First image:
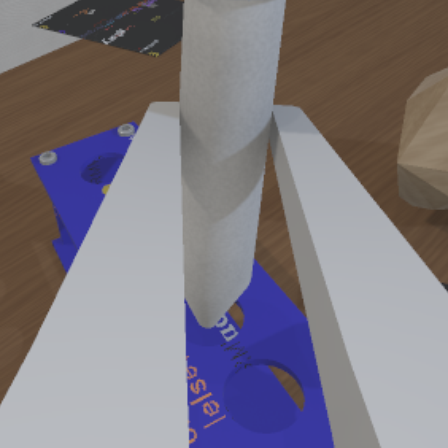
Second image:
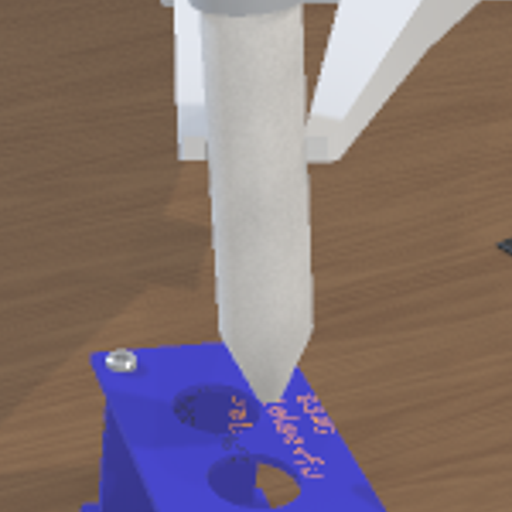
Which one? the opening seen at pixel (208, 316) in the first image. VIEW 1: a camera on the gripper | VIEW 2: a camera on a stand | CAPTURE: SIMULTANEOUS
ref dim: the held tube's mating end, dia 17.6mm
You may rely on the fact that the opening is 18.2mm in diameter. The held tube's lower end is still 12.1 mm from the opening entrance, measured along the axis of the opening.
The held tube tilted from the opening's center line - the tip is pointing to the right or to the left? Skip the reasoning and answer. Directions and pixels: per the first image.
Left
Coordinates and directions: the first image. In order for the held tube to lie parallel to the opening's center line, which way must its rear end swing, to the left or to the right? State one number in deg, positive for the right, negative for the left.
-8.2
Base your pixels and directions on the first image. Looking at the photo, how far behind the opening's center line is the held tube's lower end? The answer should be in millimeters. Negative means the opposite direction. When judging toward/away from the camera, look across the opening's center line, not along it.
-11.5
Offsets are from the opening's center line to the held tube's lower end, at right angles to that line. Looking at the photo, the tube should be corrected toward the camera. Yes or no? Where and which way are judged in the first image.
No
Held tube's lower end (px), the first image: x=207, y=320
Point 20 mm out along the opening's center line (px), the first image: x=202, y=258
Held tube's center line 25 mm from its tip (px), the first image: x=214, y=237
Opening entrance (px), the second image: x=254, y=480
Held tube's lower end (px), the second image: x=269, y=397
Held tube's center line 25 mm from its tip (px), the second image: x=263, y=286
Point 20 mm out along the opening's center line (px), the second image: x=264, y=395
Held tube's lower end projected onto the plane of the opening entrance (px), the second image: x=263, y=447
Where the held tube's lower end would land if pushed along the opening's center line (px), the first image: x=211, y=355
